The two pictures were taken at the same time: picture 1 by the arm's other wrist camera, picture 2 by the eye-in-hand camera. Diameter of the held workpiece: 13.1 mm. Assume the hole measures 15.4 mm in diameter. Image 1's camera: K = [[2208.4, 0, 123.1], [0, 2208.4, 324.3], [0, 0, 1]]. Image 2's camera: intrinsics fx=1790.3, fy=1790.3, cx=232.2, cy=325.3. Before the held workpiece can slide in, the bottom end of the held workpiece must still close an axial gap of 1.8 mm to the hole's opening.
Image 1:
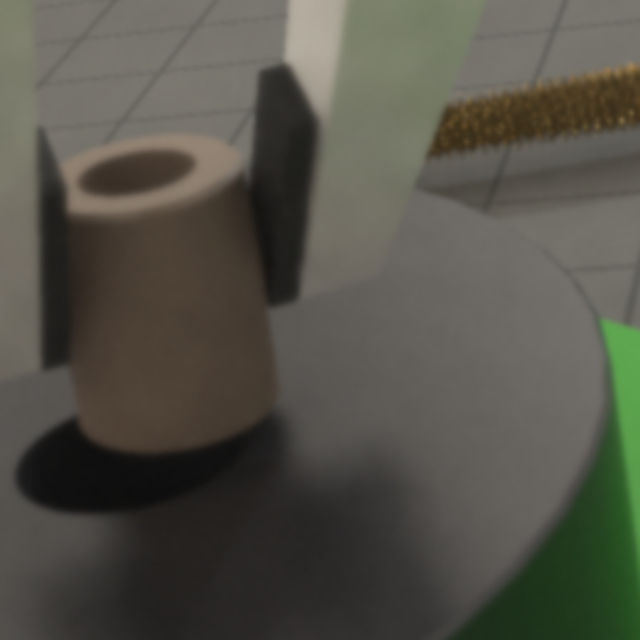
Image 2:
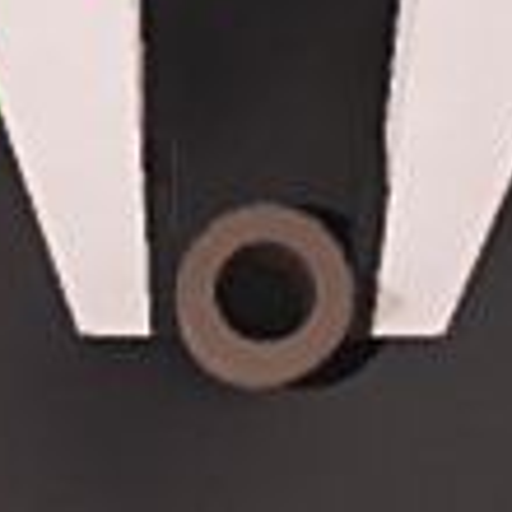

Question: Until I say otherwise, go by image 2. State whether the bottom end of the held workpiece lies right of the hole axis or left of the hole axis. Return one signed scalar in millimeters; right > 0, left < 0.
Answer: -4
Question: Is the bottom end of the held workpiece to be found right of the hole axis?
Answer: no
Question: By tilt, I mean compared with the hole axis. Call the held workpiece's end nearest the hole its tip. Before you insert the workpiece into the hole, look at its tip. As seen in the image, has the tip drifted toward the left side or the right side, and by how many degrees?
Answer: The right side, 2 degrees
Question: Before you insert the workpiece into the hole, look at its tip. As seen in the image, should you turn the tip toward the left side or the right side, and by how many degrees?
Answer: The left side, 2 degrees
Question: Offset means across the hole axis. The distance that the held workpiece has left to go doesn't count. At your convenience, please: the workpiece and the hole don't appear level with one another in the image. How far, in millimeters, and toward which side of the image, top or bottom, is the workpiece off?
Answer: Toward the bottom, 1 mm
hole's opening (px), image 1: (131, 451)
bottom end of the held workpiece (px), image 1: (179, 401)
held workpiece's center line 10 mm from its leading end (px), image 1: (152, 259)
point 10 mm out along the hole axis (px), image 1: (97, 311)
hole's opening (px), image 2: (304, 297)
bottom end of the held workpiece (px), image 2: (257, 307)
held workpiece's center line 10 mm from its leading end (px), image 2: (262, 297)
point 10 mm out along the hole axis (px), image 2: (317, 287)
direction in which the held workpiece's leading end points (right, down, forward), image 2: [-0.02, 0.06, 1.00]
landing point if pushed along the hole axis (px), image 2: (255, 309)
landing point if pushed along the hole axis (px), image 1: (185, 425)
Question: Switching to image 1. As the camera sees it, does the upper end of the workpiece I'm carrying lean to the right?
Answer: Yes
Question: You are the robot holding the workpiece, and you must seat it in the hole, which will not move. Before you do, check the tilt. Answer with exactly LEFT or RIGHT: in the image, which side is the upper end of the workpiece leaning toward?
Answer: RIGHT
